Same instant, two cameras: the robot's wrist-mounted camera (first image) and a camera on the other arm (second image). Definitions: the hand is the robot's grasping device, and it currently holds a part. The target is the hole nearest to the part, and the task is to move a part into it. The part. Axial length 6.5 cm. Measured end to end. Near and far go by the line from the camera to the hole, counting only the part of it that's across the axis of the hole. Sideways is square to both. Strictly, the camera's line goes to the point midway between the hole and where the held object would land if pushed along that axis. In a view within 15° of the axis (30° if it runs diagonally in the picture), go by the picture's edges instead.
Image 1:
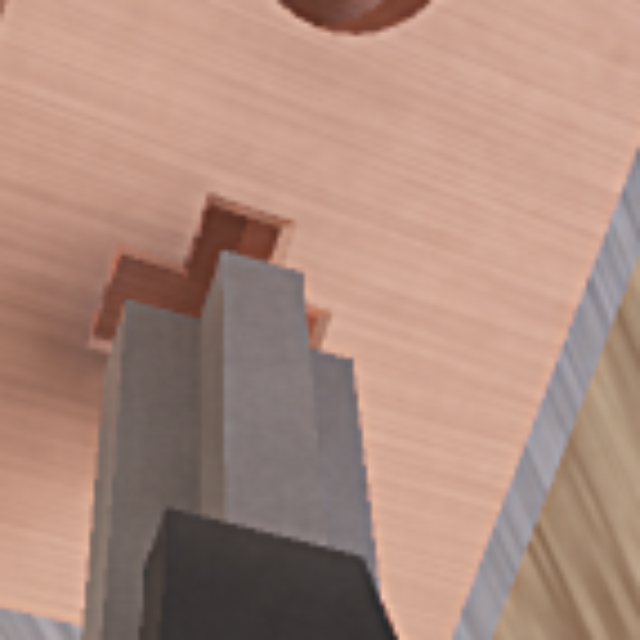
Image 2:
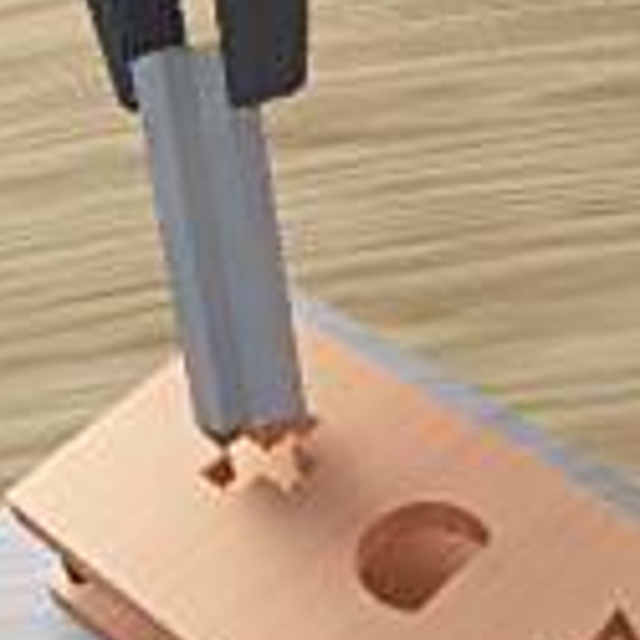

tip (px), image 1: (228, 361)
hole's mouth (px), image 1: (211, 328)
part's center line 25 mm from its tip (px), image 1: (230, 503)
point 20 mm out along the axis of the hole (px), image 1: (309, 380)
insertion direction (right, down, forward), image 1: [-0.41, -0.31, 0.86]
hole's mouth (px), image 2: (260, 446)
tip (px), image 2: (250, 412)
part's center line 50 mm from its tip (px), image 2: (205, 135)
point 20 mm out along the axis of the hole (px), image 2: (241, 368)
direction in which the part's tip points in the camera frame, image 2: [0.11, 0.88, 0.46]
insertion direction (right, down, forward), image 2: [0.05, 0.59, 0.81]
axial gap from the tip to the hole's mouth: 7.1 mm
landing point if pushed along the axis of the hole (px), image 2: (257, 439)
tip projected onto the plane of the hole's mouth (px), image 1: (195, 343)
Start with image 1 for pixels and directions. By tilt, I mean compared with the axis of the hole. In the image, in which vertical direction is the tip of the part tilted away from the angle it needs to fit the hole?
Up
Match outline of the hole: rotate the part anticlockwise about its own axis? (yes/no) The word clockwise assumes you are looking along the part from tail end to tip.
no
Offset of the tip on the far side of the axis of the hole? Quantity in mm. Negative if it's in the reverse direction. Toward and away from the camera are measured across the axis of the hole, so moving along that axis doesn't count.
-0.7
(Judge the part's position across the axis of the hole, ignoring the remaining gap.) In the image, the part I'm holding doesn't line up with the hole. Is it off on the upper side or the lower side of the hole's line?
lower
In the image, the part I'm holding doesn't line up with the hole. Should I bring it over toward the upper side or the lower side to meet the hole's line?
upper
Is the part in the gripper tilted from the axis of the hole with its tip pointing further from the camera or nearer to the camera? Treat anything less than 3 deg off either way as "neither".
further
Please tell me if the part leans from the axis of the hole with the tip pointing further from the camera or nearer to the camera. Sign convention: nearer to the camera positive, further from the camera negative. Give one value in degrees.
-15
